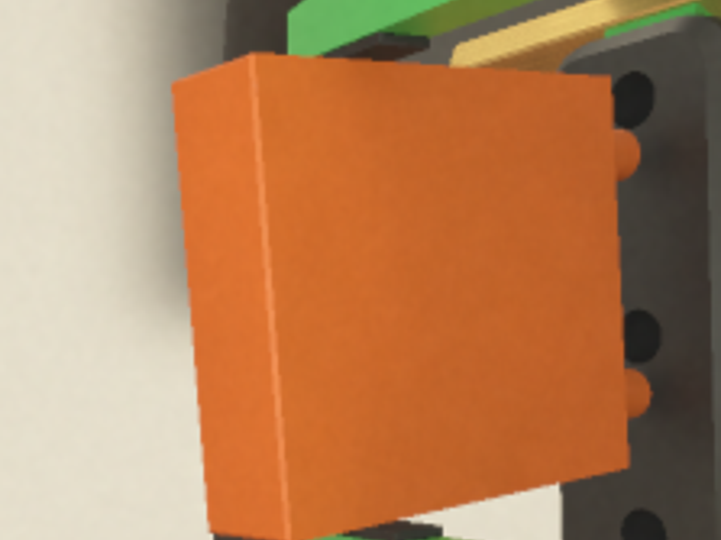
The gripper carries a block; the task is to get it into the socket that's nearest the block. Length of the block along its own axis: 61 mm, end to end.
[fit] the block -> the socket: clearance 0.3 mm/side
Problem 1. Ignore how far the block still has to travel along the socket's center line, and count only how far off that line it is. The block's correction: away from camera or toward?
Away from the camera.
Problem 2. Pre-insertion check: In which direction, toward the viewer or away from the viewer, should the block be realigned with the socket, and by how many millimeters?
Away from the viewer, 1 mm
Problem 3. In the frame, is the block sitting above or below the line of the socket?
Below
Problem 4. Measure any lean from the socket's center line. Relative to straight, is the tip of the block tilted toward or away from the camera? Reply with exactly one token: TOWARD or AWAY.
AWAY
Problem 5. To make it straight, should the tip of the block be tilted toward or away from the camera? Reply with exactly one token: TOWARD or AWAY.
TOWARD
